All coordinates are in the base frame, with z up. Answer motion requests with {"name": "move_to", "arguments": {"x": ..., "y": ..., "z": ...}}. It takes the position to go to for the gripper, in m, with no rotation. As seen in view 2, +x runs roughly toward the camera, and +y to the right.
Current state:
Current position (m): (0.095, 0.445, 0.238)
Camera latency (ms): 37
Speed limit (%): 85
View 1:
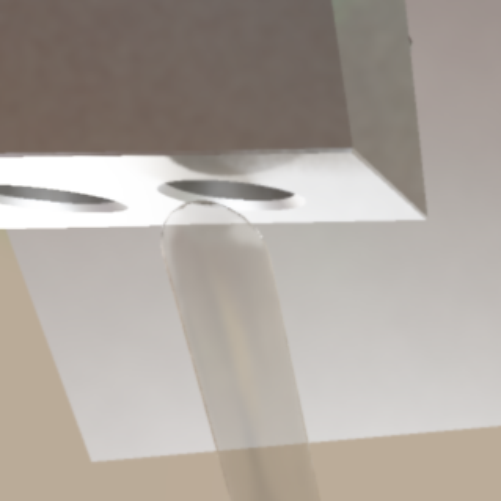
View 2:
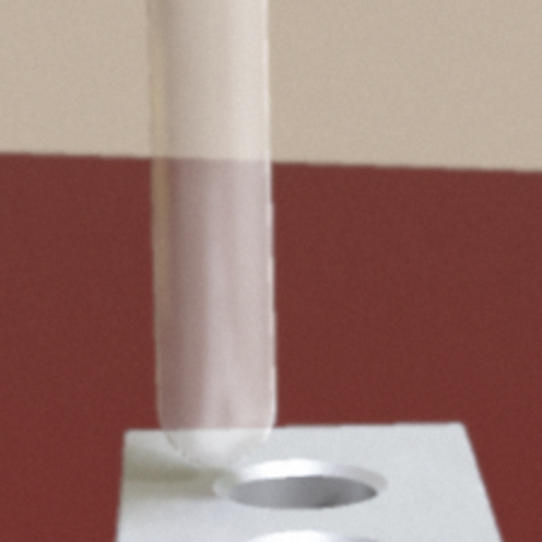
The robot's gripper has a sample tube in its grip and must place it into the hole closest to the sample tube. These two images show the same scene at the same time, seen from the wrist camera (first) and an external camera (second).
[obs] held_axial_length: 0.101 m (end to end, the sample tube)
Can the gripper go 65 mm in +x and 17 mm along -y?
{"name": "move_to", "arguments": {"x": 0.160, "y": 0.428, "z": 0.238}}
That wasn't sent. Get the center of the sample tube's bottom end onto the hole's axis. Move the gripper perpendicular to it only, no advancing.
{"name": "move_to", "arguments": {"x": 0.096, "y": 0.453, "z": 0.238}}
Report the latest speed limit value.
85%
